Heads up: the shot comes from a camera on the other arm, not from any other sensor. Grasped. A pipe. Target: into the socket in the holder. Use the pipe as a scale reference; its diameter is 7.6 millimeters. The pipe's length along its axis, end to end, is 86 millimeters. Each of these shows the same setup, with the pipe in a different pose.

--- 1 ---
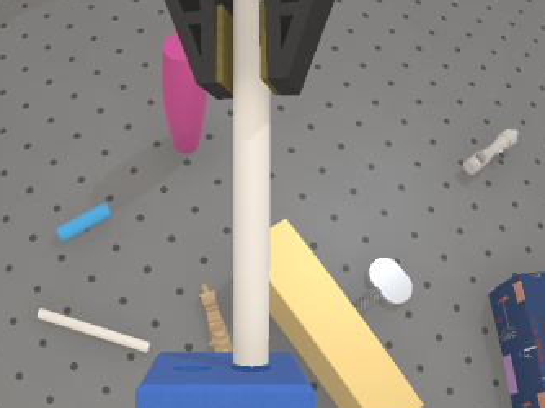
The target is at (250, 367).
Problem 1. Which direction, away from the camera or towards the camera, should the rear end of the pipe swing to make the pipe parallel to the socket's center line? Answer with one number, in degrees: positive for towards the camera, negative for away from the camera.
0.0
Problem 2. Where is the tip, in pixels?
(250, 362)
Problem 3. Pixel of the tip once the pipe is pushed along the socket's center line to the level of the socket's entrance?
(250, 367)

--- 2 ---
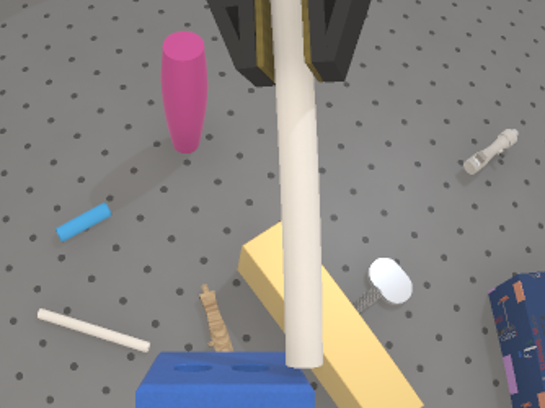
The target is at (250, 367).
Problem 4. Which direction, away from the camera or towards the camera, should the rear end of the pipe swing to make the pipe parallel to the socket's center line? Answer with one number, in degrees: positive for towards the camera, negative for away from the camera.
-1.9
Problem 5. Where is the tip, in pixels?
(304, 363)
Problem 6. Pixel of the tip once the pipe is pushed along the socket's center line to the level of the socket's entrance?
(303, 374)

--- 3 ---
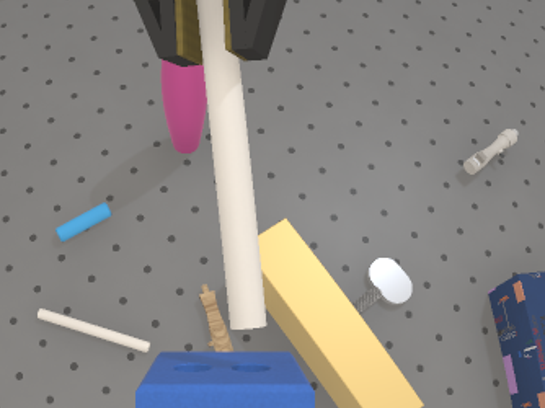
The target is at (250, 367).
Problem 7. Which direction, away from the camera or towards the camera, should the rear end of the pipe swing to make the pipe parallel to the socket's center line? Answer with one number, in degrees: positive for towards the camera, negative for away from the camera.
2.7
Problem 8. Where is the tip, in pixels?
(248, 327)
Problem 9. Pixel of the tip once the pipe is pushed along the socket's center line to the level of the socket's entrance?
(248, 369)

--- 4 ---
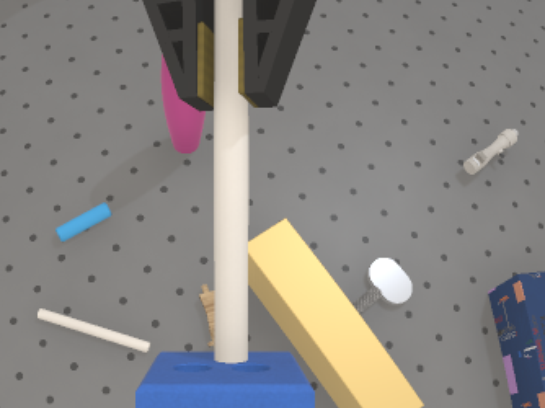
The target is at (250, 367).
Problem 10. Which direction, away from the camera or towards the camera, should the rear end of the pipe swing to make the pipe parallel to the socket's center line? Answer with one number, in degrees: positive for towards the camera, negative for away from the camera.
0.0
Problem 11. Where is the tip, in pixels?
(231, 359)
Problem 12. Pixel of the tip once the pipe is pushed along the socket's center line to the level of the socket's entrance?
(231, 360)

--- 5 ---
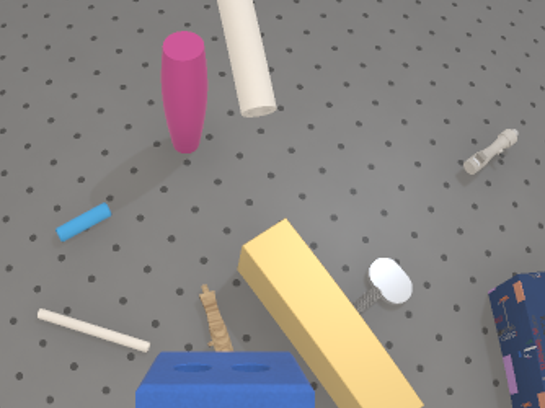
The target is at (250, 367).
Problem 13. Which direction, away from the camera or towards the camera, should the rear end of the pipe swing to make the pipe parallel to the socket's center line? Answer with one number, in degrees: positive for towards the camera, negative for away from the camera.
2.7
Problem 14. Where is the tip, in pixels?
(259, 111)
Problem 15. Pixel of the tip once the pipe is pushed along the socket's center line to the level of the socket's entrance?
(257, 366)

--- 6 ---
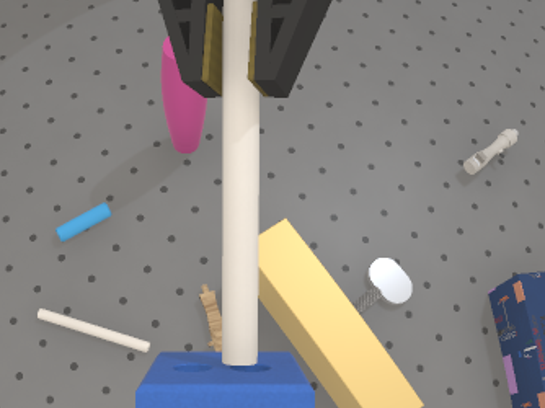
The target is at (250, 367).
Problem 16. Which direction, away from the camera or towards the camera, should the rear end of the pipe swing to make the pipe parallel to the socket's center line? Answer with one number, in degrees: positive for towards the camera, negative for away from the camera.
-0.3
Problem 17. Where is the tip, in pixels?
(239, 362)
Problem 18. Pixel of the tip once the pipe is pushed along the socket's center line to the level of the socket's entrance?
(239, 367)

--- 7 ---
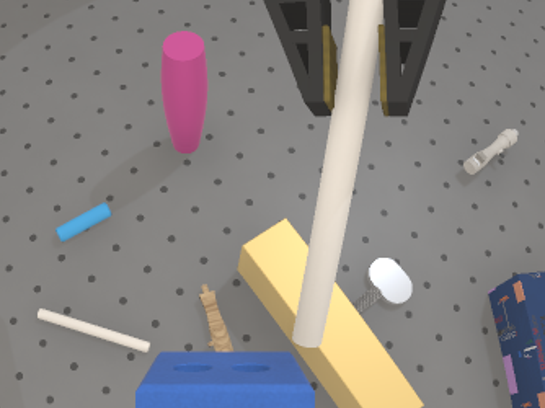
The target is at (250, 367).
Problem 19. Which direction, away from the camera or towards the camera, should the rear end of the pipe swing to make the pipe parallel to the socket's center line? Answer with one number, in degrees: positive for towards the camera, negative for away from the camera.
-18.4
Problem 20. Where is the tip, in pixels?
(306, 340)
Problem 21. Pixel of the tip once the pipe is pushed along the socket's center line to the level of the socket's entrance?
(306, 349)

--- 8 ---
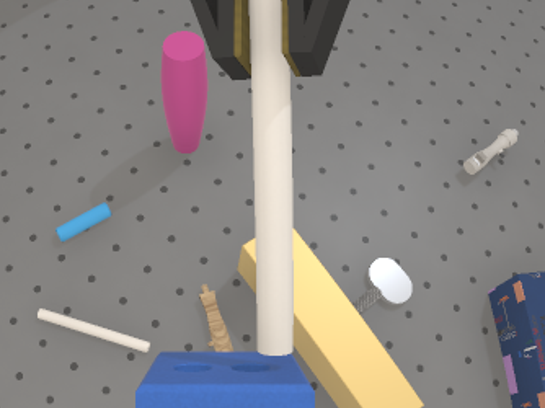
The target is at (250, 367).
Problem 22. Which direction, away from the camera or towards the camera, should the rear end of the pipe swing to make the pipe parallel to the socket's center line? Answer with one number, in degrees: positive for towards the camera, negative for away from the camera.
-6.9
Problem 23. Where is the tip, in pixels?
(275, 350)
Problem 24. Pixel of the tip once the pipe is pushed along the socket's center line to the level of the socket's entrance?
(274, 369)
